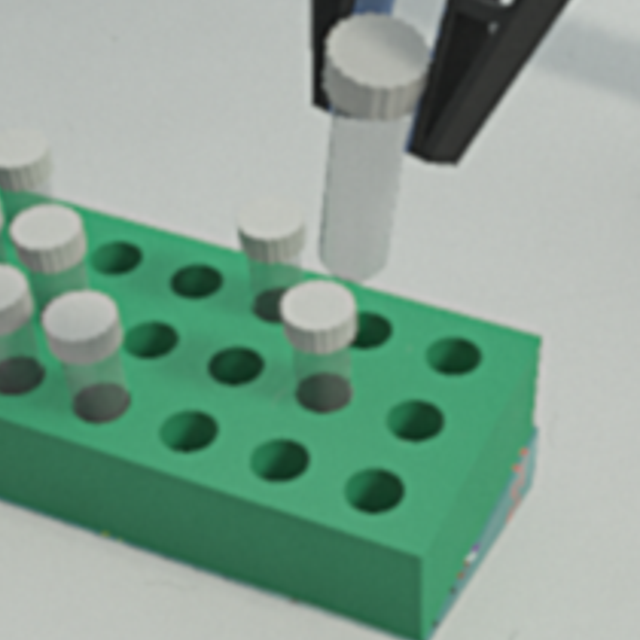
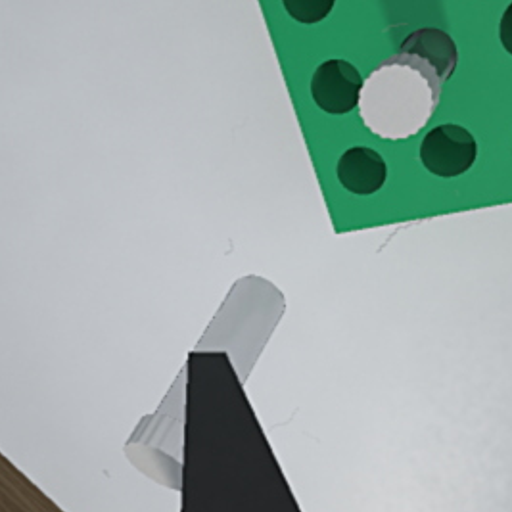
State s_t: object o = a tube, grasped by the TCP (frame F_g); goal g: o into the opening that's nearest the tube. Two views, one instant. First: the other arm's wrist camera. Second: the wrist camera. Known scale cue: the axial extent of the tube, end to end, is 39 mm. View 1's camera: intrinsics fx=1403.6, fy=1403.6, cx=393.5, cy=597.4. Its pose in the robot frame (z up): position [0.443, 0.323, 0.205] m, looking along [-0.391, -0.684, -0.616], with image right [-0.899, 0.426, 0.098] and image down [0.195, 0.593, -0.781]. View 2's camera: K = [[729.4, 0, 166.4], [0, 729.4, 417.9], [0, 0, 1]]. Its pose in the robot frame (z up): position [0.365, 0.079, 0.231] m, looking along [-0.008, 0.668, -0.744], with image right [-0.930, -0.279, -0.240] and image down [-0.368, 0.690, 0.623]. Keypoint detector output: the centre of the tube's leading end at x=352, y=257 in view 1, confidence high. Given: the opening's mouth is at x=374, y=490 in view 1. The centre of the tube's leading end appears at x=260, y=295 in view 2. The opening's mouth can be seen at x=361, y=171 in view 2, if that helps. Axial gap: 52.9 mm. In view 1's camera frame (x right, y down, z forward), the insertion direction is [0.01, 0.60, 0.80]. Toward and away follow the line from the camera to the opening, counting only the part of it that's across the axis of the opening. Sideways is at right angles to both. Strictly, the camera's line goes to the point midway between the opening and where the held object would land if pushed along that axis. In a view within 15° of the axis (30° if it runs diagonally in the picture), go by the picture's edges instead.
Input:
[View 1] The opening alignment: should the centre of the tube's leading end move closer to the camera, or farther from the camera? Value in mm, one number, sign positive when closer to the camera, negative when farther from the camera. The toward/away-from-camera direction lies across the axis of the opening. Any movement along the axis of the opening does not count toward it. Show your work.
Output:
View 1: tip at x=352, y=257, opening at x=374, y=490
View 2: tip at x=260, y=295, opening at x=361, y=171
Let g be the gap along the axis, d the offset away from view 1's camera, and s the offset to the right in view 1
s ≈ -2.1 mm
In view 1 it looks 35.0 mm out along the axis: 0.66 g + 0.75 d = 35.0
In view 2 it looks 26.3 mm out along the axis: 0.5 g - 0.84 d + 0.22 s = 26.3
Solving: g = 53.2 mm, d = -0.2 mm
Final answer: -0.2
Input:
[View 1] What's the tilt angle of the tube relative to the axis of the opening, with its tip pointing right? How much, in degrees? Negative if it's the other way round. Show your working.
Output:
Tip at x=352, y=257
30 mm back along its center line: x=372, y=103
If it were straight, that would be at x=344, y=76
The difference has a component of 27.1 px right
At about 7.59 px/mm, that's 27.1 / 7.59 = 3.6 mm
Its back end leans asin(3.6 / 30) = 7° that way, so its tip points left
Final answer: -7
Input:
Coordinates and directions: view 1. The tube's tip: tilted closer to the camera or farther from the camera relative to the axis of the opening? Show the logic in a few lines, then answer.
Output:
If it were straight, the tube would be seen about 51° from end-on
It's seen about 41° from end-on
Its back end leans 51 - 41 = 10° closer to the camera, so its tip points farther from the camera
Final answer: farther
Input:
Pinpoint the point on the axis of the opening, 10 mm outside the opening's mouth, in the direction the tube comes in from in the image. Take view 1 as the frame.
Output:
x=373, y=452
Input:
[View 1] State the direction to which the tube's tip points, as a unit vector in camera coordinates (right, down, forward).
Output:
[-0.11, 0.46, 0.88]
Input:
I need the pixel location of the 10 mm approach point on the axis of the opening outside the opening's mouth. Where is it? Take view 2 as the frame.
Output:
x=346, y=191
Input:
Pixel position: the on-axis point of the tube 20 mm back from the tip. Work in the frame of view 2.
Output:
x=211, y=378
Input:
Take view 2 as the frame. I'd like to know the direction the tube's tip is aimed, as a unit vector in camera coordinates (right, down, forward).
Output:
[0.47, -0.77, 0.43]
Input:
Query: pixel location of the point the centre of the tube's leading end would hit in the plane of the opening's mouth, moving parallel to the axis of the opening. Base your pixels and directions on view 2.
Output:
x=354, y=164
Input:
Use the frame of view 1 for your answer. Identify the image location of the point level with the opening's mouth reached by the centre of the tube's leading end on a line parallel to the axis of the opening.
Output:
x=362, y=492
